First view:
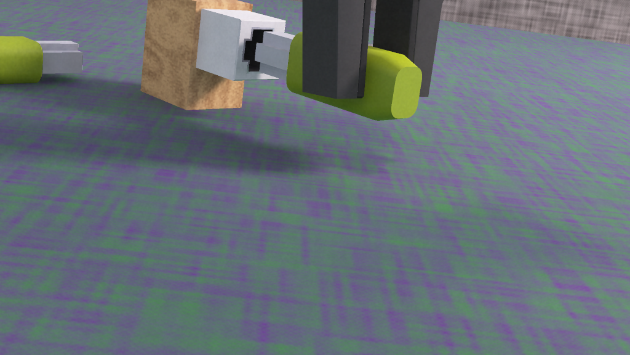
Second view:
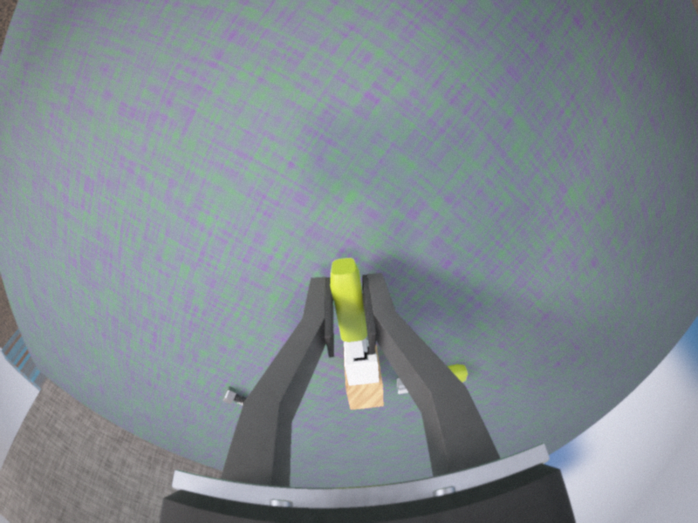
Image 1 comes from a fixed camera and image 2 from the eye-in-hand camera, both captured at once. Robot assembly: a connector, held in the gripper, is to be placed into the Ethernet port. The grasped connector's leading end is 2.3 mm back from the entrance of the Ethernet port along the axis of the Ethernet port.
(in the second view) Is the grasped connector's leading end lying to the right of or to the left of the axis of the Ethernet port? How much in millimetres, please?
left, 1.6 mm

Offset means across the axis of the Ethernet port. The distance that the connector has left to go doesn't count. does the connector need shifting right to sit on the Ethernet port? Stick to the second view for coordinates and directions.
yes

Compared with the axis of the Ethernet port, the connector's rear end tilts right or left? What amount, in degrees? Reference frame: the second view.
left, 1°

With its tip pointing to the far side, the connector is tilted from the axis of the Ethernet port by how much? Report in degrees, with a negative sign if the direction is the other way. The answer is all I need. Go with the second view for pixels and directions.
0

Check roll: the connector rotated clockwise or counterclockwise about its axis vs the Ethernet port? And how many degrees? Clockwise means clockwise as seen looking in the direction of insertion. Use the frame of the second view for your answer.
0°
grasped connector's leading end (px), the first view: (269, 51)
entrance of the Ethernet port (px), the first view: (260, 50)
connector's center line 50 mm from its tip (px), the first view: (397, 89)
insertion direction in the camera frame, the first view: [-0.66, -0.29, 0.70]
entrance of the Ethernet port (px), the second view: (360, 351)
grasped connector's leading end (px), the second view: (356, 349)
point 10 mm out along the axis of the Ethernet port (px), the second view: (358, 339)
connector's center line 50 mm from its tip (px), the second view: (344, 272)
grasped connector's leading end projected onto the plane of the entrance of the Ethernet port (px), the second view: (357, 352)
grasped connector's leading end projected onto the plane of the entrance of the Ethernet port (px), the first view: (264, 50)
